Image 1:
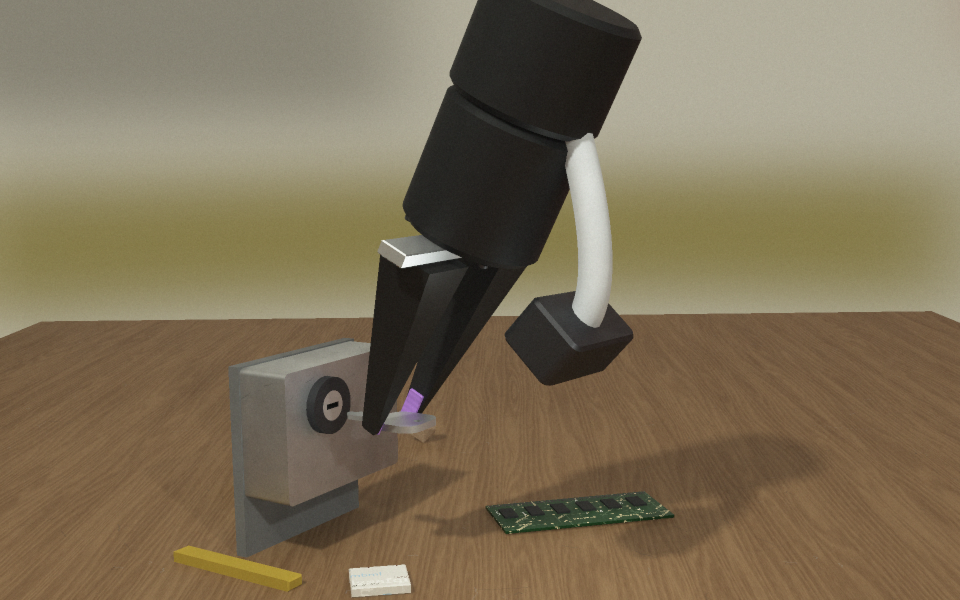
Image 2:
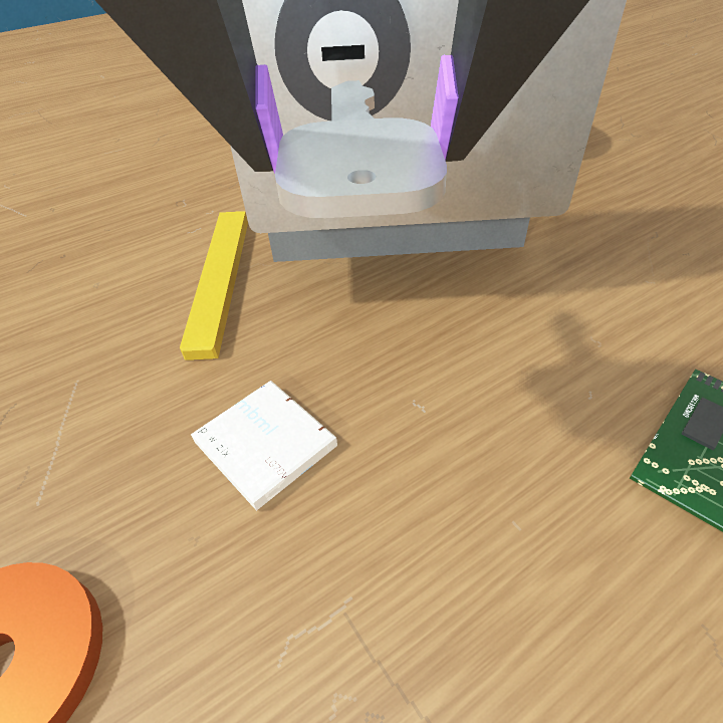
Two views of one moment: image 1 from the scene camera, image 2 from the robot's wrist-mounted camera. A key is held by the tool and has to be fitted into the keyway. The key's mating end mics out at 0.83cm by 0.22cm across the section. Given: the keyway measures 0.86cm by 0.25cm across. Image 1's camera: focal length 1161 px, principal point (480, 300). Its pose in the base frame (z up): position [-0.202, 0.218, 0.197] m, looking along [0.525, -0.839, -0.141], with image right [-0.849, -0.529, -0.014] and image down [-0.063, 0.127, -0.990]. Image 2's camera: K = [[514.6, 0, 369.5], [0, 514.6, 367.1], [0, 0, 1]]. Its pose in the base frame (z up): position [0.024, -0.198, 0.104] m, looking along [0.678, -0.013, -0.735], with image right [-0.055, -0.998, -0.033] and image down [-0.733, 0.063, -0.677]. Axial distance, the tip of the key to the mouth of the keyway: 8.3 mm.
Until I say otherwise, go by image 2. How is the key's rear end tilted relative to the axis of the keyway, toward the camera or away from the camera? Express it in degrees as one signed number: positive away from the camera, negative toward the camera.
0
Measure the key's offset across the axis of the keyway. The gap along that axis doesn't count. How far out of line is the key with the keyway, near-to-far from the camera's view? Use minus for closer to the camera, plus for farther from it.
+3.6 mm
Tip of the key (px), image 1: (348, 414)
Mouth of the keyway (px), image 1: (332, 405)
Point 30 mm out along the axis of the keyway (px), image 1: (384, 412)
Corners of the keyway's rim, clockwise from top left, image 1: (326, 404), (338, 401), (338, 406), (327, 410)
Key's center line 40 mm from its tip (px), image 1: (419, 424)
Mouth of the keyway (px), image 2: (343, 52)
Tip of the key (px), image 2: (353, 87)
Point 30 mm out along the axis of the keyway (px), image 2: (346, 112)
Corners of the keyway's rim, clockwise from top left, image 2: (321, 47), (364, 44), (364, 58), (322, 61)
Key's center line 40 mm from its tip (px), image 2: (362, 189)
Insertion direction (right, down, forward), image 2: [-0.05, -0.73, 0.68]
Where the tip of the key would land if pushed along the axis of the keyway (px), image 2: (351, 72)
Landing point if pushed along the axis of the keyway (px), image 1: (335, 412)
